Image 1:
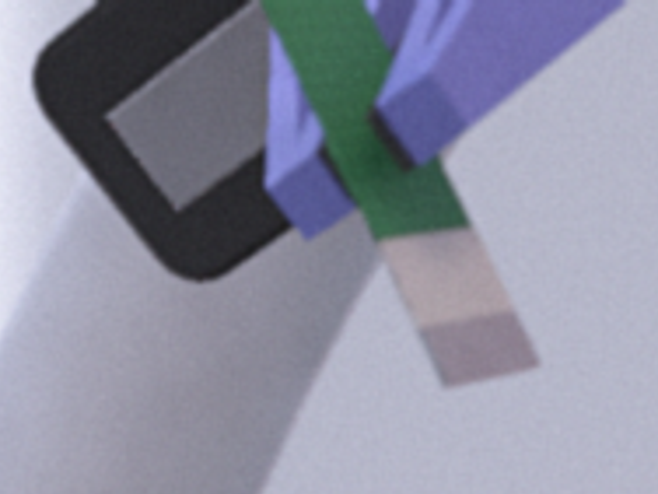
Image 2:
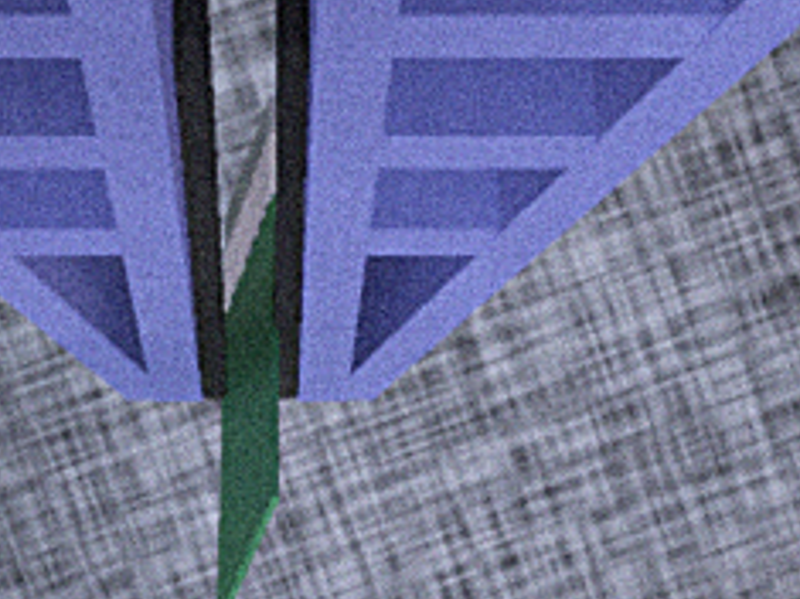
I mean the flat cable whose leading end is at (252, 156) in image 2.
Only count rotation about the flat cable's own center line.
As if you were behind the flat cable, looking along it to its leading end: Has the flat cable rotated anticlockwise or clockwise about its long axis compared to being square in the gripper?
Clockwise
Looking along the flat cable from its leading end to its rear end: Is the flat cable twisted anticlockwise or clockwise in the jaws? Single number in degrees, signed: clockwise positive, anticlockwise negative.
-17.5
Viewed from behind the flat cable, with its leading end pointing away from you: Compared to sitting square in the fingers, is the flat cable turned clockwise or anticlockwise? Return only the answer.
Clockwise
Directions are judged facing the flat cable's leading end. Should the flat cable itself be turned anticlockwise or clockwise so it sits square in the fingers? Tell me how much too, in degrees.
Clockwise, 17.5 deg
